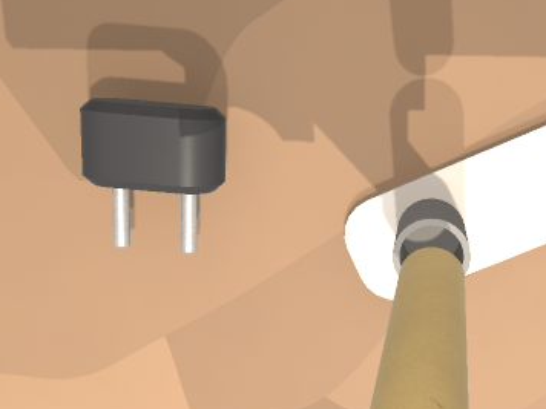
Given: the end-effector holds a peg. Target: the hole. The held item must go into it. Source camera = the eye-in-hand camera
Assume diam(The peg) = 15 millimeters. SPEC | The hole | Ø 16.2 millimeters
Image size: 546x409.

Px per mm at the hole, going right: 4.0
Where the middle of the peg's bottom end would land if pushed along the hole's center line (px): (431, 258)
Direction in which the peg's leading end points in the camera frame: [0.06, -0.32, 0.95]
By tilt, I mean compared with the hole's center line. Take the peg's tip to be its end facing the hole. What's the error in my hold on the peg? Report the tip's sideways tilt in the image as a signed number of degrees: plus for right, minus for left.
2°
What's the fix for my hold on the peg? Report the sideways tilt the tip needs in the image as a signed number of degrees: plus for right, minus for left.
-2°
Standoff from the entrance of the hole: 16.3 mm
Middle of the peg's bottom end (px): (431, 278)
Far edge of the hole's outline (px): (431, 287)
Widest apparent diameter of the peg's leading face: 66 px
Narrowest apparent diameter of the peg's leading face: 60 px
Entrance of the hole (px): (431, 256)
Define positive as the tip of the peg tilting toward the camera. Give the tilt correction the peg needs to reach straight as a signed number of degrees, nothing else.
-5
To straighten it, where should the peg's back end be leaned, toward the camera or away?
It should be leaned toward the camera.
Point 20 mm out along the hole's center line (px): (431, 281)
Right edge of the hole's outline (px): (463, 256)
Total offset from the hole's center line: 0.4 mm
